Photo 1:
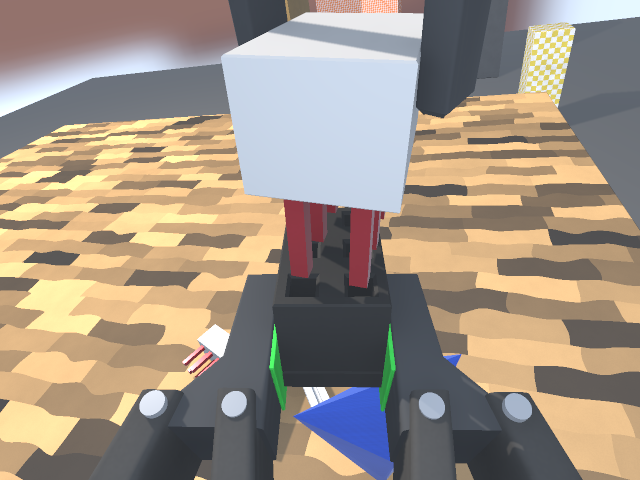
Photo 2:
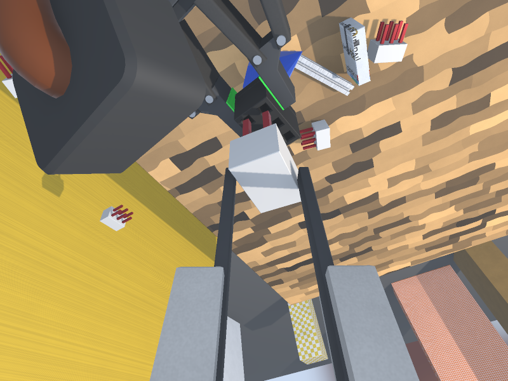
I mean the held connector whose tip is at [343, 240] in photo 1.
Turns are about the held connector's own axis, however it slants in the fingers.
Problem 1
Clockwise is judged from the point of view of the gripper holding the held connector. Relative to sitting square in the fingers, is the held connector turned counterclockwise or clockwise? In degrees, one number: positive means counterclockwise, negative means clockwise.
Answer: 24.3

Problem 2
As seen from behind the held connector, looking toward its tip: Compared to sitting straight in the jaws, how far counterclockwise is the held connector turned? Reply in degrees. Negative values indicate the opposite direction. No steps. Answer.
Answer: 24.3

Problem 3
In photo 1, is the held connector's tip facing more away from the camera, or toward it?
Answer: Away

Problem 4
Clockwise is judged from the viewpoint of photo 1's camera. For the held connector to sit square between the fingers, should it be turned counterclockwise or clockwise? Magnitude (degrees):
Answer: 24.3° clockwise
